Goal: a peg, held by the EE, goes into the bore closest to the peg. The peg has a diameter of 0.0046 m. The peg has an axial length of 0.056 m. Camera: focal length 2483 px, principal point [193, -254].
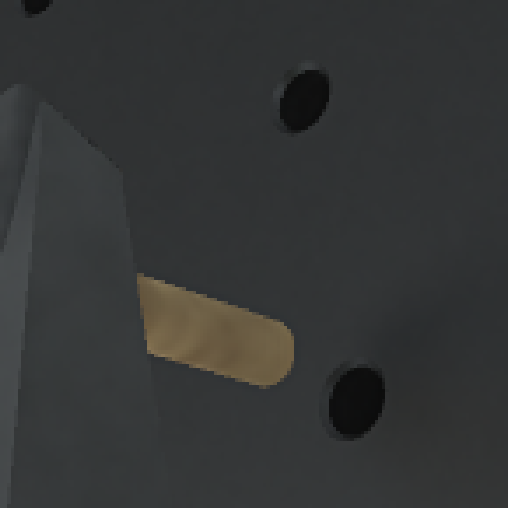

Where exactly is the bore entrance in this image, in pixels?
[352, 399]
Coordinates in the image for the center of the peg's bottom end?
[272, 354]
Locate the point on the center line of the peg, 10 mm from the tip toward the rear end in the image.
[190, 328]
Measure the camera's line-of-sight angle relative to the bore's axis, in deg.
42°
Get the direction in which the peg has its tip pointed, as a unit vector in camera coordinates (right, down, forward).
[0.57, 0.35, 0.75]
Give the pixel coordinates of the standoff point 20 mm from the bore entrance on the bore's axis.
[163, 310]
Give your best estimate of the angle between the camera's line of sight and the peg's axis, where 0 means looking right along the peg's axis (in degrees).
34°
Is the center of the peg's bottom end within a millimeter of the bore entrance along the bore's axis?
No
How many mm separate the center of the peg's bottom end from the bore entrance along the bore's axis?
6.3 mm
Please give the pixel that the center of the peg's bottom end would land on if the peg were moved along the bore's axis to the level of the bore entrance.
[329, 381]
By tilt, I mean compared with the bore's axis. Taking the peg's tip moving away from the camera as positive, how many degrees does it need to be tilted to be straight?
-10°
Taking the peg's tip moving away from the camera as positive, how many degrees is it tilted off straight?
10°
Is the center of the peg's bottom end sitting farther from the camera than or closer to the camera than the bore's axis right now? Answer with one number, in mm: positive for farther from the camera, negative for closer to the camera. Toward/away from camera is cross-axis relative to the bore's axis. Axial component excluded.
2.7
